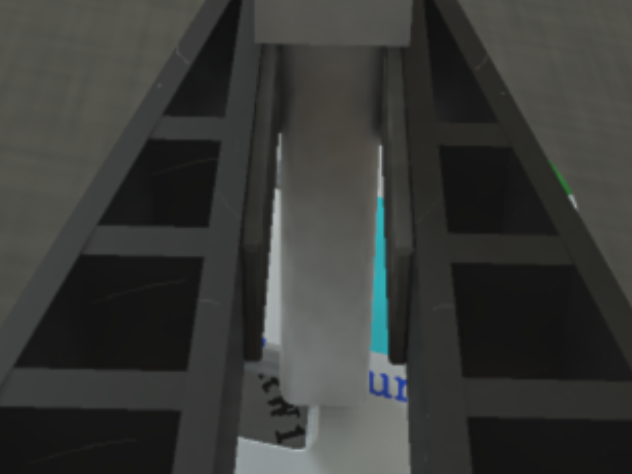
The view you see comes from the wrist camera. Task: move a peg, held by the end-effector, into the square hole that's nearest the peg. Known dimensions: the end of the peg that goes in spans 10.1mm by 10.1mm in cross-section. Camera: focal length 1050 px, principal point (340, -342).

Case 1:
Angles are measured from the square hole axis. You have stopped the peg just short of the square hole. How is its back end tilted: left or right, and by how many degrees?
Left, 11°
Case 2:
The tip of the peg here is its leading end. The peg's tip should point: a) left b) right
a
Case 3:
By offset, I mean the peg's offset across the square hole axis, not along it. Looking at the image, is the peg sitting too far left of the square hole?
No
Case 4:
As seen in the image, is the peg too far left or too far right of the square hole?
Too far right
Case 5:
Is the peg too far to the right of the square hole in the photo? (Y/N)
Y
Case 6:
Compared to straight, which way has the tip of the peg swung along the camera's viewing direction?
Away from the camera
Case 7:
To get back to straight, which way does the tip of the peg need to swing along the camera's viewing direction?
Toward the camera
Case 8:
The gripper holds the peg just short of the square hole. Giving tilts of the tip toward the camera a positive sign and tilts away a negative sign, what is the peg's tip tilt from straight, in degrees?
-4°
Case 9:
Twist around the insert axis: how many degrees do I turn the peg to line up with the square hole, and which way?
3°, clockwise
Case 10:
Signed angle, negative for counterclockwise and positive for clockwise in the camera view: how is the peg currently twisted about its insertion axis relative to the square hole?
-3°
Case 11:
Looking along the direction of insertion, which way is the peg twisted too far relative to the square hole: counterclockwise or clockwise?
counterclockwise
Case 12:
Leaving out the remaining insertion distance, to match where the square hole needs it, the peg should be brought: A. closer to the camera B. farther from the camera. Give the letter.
A
